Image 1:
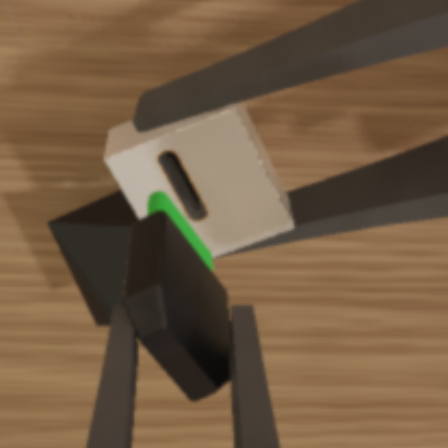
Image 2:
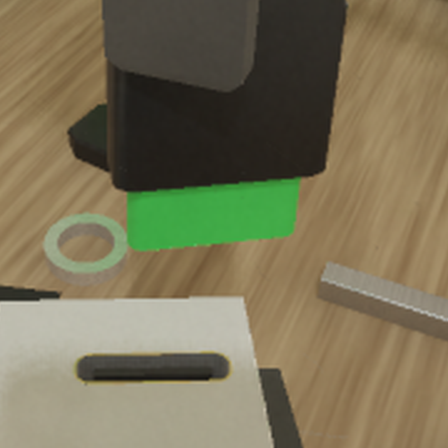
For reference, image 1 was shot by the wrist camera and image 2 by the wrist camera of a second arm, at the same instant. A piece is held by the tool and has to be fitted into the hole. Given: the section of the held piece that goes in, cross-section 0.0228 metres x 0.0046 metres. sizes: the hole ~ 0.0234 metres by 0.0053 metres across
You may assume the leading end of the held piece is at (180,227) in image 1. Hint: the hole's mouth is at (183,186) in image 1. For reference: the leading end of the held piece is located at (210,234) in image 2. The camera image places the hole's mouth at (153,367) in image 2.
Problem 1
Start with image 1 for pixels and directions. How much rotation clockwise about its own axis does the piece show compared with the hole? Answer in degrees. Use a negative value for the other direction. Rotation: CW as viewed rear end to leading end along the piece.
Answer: -7
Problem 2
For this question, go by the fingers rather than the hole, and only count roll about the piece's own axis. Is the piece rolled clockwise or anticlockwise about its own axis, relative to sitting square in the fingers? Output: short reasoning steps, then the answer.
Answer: Across its leading end, its midline runs from (172,232) to (189,223)
Square in the fingers, that would run from (170,227) to (191,227)
So it's rolled about 32° anticlockwise
Answer: Anticlockwise
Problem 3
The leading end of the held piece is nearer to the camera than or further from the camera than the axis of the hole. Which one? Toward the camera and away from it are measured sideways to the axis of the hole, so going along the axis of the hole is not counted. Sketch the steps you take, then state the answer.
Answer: Image 1: leading end at (180,227), hole at (183,186)
Image 2: leading end at (210,234), hole at (153,367)
Let g be the gap along the axis, d the offset away from image 1's camera, and s the offset to the right in image 1
s ≈ -0.5 mm
In image 1 it looks 9.2 mm out along the axis: 0.56 g + 0.83 d = 9.2
In image 2 it looks 7.3 mm across the axis (right is positive): -0.93 d - 0.36 s = 7.3
Solving: g = 27.8 mm, d = -7.7 mm
Answer: Nearer
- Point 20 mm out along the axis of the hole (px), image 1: (182,233)
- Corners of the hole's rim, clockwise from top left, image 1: (154,155), (173,148), (210,216), (192,222)
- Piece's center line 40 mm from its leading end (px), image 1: (179,364)
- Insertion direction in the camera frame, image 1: [0.00, -0.43, 0.90]
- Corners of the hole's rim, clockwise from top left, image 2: (76,355), (227,353), (231,379), (75,382)
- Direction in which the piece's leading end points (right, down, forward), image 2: [0.00, 0.87, 0.49]
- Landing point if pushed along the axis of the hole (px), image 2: (201,381)
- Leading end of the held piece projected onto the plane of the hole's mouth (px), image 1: (181,161)
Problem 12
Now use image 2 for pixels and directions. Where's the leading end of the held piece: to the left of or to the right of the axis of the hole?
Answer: Right
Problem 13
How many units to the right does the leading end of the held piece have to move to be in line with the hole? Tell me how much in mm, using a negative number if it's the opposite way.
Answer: -7.4
